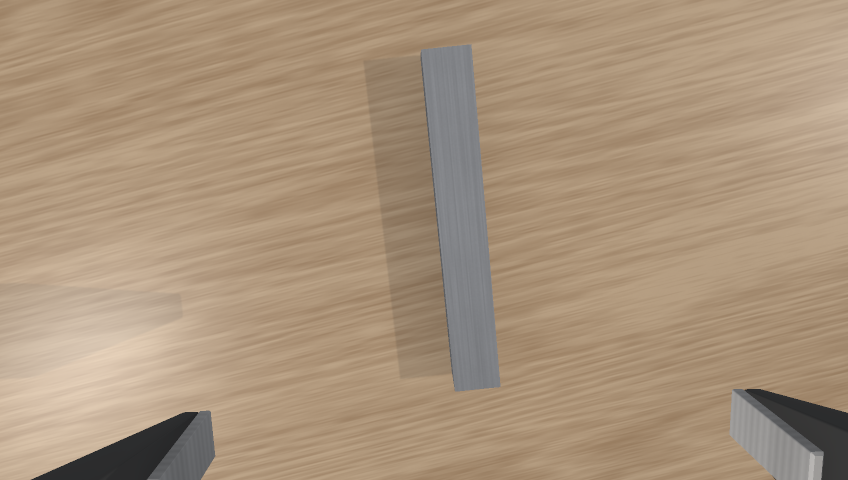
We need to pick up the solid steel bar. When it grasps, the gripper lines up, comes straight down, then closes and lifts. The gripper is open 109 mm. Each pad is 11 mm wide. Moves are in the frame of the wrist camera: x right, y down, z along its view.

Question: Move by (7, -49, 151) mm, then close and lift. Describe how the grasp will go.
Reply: It's held firmly, and lifts cleanly.
